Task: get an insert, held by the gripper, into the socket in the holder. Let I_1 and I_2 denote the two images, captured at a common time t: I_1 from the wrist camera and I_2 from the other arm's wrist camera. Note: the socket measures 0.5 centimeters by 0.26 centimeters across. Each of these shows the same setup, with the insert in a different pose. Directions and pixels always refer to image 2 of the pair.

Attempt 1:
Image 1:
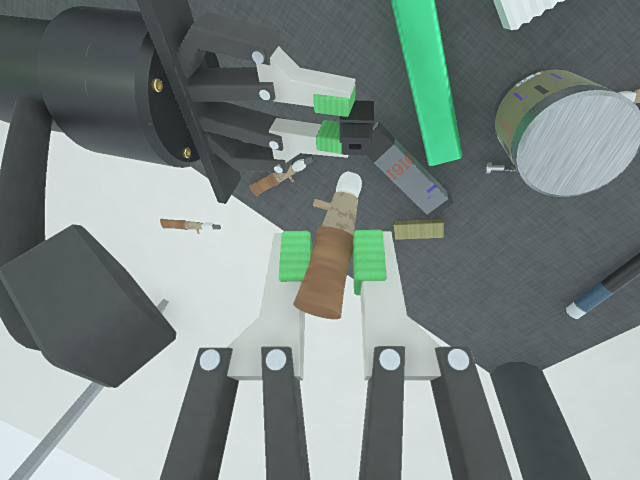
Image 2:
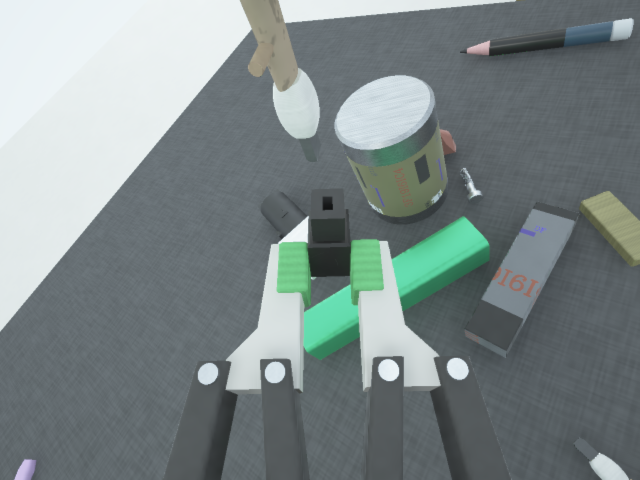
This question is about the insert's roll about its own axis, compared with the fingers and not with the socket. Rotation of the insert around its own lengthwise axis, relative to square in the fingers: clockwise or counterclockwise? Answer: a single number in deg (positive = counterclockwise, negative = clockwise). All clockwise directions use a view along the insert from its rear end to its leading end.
-14
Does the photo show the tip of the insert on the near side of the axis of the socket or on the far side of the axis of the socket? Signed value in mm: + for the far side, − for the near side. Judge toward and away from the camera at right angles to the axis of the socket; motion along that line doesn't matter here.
0.1
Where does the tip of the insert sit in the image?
[315, 156]

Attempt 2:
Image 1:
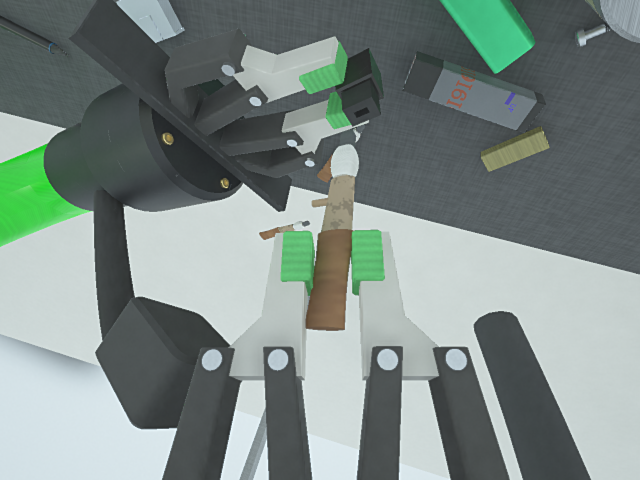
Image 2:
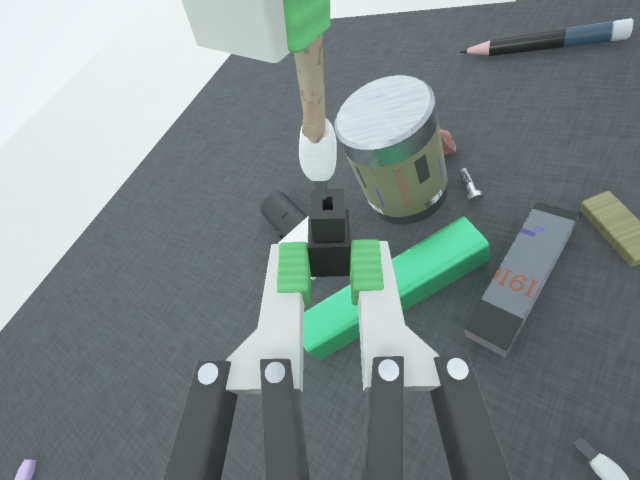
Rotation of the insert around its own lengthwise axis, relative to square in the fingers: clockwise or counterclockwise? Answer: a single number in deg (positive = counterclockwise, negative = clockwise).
25
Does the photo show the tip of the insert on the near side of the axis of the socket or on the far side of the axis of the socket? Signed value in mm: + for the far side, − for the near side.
-4.7
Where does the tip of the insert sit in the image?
[322, 193]

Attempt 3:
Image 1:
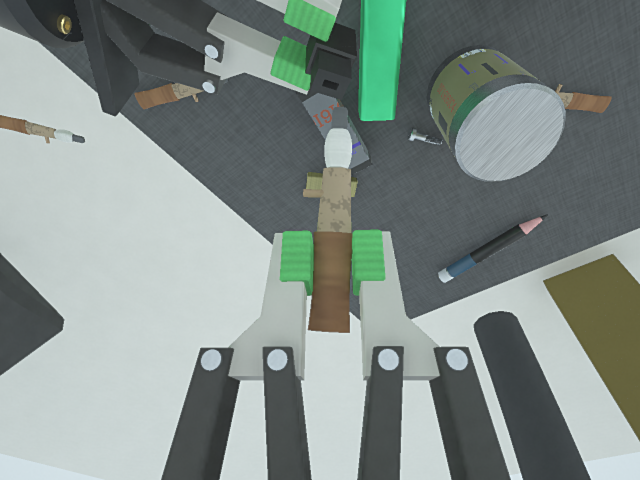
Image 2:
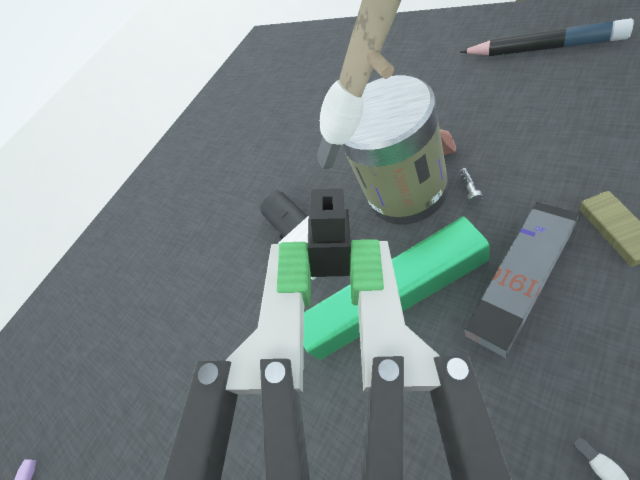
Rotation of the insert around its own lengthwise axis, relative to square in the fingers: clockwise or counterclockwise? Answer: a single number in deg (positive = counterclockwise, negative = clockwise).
1
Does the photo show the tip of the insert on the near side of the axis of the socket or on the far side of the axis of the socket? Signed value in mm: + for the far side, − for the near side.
2.9
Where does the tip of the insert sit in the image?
[323, 164]

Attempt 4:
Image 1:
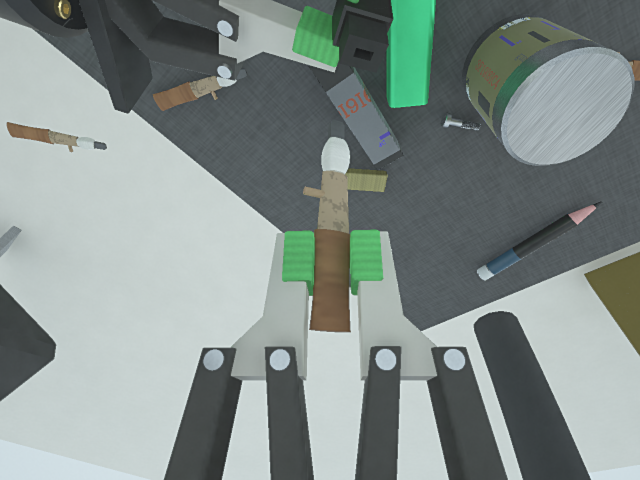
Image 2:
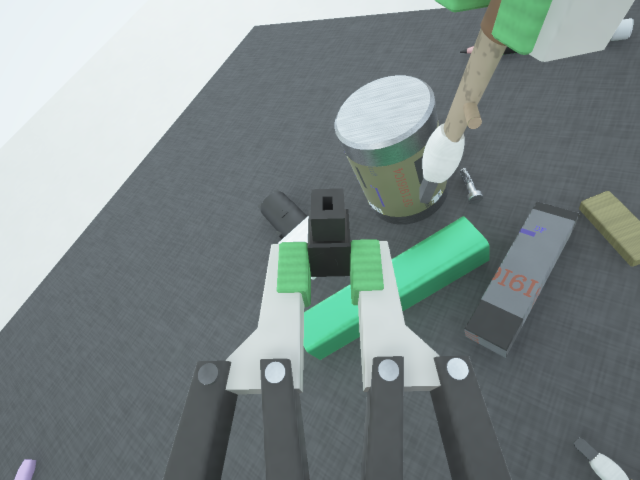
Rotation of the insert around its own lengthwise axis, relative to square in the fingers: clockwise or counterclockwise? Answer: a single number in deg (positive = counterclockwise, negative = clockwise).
-25
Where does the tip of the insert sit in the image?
[422, 198]

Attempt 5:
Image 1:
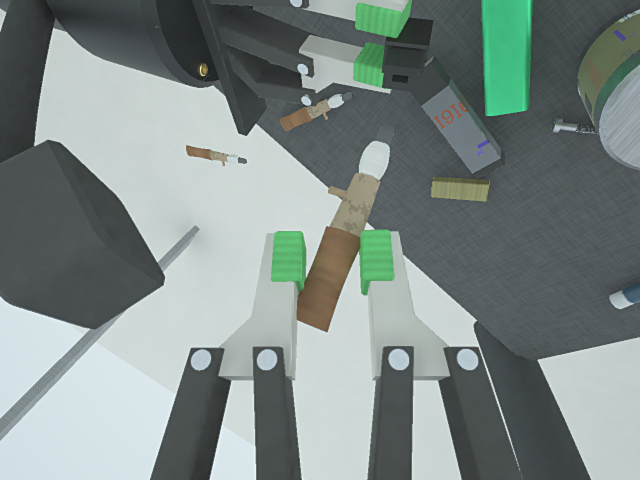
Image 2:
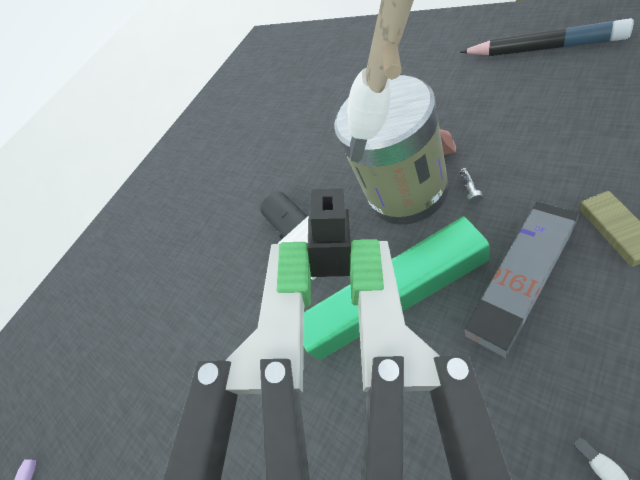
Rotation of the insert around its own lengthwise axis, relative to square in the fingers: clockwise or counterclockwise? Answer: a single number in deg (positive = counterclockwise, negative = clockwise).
3
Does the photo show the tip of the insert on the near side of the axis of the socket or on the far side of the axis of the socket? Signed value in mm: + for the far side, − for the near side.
-0.4
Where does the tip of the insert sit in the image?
[354, 156]

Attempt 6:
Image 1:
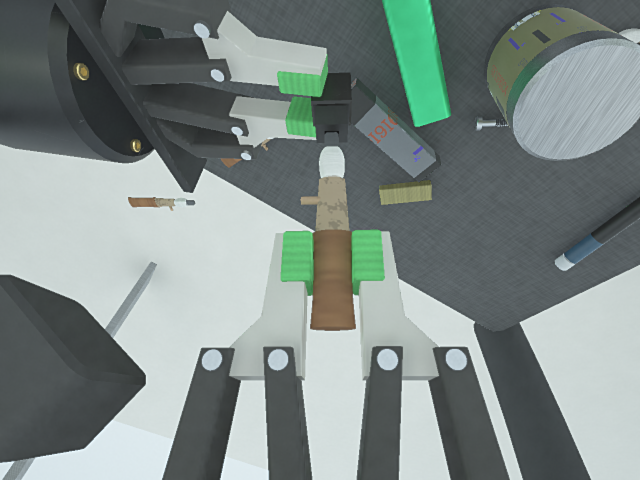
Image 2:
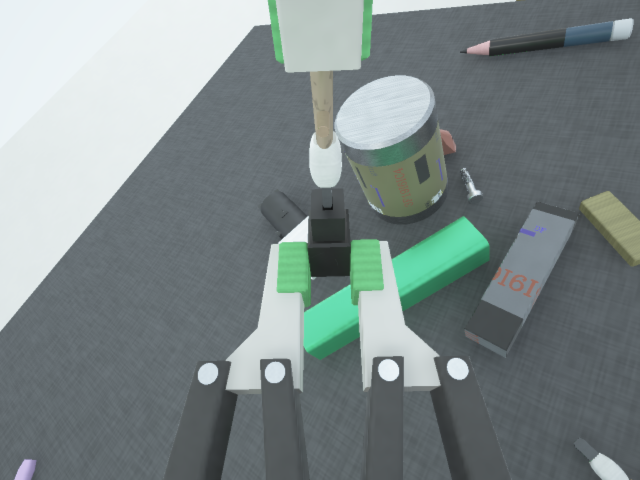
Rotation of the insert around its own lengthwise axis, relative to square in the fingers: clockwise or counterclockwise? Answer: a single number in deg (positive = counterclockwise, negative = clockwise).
0
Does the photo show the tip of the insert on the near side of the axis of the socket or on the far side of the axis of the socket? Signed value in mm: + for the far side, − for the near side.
0.0
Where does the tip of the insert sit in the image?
[327, 202]
